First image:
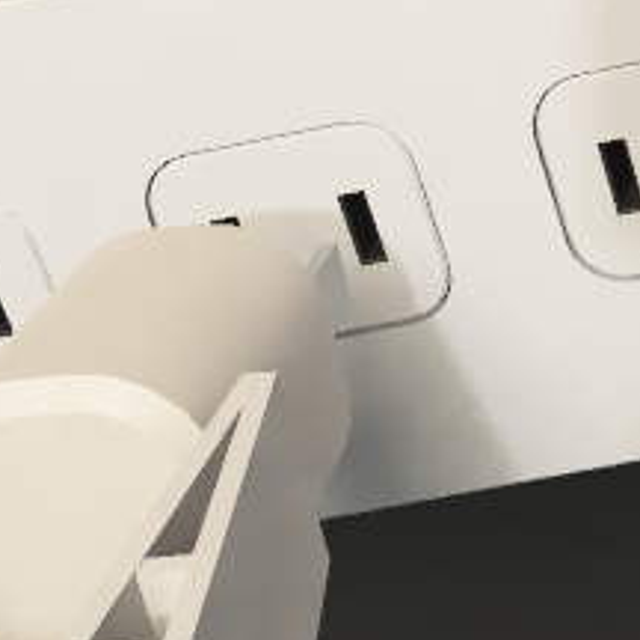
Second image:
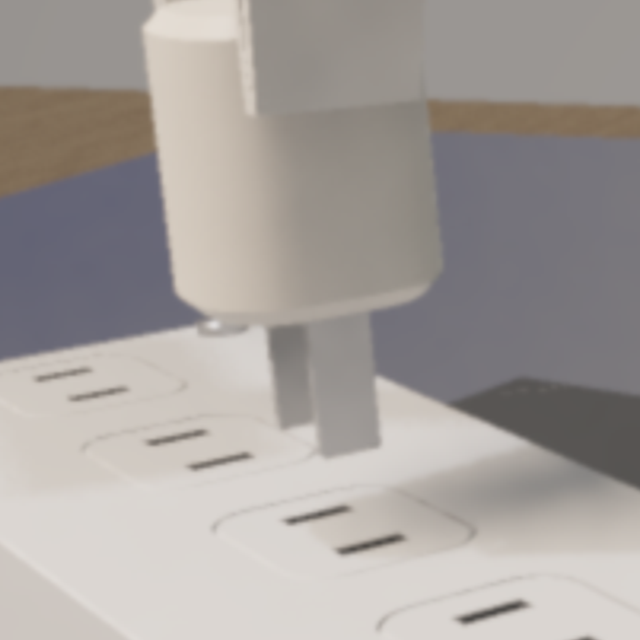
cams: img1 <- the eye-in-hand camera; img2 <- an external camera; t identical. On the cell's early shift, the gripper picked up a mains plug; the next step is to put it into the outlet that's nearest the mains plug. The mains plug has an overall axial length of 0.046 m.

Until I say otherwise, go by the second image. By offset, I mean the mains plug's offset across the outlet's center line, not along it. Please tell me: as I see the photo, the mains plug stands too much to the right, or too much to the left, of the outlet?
Too much to the left
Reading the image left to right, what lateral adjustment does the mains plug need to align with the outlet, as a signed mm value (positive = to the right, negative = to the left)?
+1 mm
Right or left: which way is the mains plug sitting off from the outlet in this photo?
left
